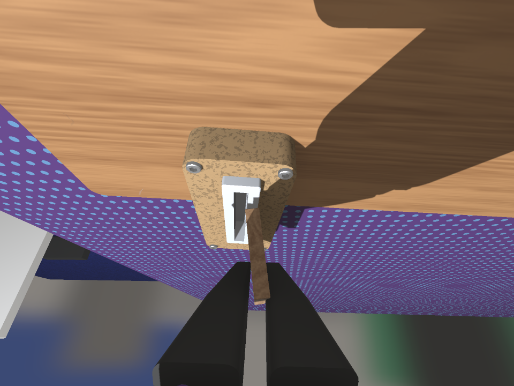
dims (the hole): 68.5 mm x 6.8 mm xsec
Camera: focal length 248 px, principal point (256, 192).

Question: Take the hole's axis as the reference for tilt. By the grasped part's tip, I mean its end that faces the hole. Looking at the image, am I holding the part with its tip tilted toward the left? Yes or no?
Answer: Yes

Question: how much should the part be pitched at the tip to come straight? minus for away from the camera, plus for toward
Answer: -4°

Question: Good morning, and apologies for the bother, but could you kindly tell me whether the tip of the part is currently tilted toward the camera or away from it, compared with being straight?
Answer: Toward

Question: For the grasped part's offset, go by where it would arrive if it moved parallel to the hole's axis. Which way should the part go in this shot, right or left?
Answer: It should go left.

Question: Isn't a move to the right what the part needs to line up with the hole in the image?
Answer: No

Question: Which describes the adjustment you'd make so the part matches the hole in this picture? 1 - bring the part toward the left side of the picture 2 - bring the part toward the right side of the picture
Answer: 1
